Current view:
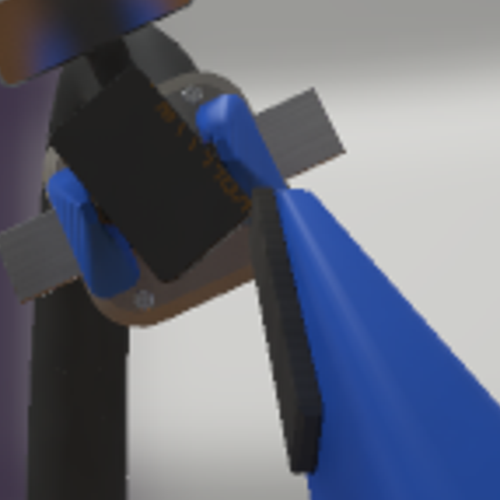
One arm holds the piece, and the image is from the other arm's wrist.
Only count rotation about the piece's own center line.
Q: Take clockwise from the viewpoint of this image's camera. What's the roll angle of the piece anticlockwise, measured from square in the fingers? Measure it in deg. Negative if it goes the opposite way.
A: 15
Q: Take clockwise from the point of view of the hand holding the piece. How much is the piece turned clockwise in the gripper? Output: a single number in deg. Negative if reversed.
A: 15
